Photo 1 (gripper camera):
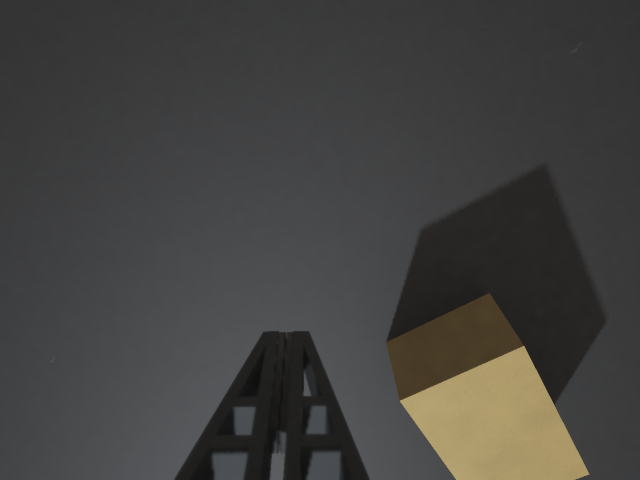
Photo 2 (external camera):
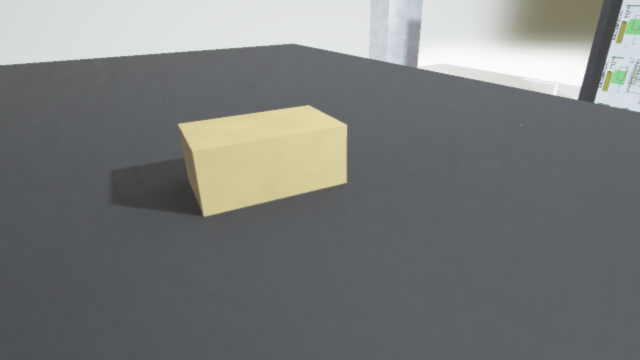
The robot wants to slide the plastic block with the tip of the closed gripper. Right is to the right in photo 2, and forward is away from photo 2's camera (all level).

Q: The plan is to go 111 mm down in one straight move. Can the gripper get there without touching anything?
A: No.
